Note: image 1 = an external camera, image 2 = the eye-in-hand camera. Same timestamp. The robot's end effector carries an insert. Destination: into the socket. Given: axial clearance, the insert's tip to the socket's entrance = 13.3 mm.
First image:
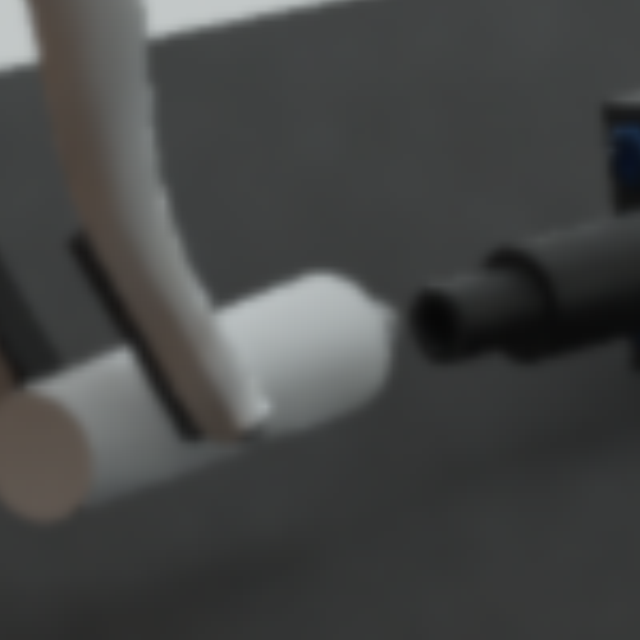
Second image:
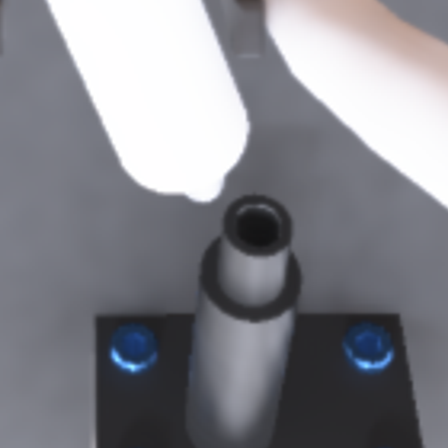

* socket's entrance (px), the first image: (437, 326)
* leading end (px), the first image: (382, 324)
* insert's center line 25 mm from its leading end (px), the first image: (243, 377)
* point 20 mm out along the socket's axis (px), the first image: (286, 366)
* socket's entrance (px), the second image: (257, 225)
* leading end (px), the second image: (204, 184)
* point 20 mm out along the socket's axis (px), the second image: (273, 122)
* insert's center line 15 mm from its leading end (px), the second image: (169, 103)
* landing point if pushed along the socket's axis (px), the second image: (198, 250)
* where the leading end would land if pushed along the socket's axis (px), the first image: (482, 298)

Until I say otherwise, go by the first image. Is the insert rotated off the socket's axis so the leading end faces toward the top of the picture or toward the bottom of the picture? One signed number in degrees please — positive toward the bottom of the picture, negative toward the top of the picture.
-3

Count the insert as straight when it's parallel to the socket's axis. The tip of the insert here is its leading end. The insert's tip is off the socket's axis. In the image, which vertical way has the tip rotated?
Up

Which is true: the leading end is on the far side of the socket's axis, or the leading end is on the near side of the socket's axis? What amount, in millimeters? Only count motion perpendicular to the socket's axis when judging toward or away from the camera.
7 mm to the near side

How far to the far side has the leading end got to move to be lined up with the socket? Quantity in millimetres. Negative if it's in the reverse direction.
7

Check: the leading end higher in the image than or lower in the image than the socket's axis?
higher

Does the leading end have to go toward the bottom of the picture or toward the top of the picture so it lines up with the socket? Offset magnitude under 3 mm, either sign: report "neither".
neither

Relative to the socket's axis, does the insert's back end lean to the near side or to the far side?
near side
